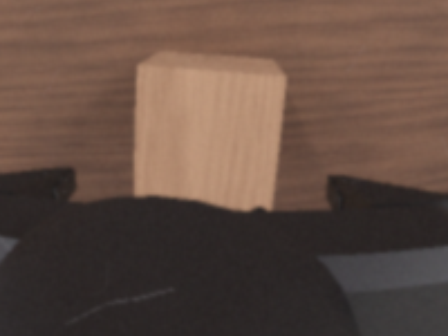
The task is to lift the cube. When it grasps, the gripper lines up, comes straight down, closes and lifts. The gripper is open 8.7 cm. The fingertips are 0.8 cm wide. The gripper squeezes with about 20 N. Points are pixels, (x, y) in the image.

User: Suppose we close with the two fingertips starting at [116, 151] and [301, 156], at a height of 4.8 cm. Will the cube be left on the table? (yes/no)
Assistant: no
